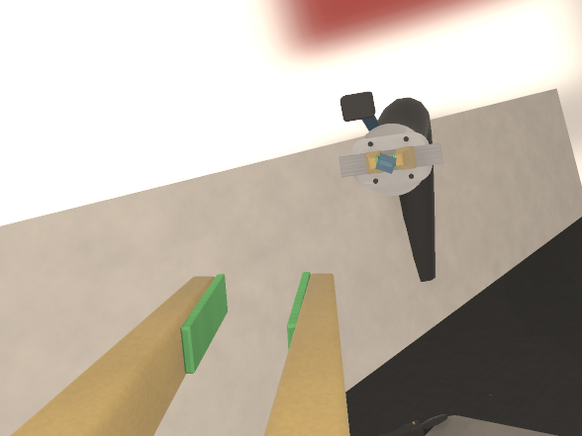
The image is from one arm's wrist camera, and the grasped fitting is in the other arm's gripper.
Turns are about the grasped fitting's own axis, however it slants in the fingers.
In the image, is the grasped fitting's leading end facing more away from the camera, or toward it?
toward

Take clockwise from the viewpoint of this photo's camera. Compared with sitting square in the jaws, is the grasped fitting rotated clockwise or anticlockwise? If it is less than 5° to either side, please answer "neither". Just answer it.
clockwise

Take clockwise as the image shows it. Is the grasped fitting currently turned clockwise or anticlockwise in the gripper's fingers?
clockwise
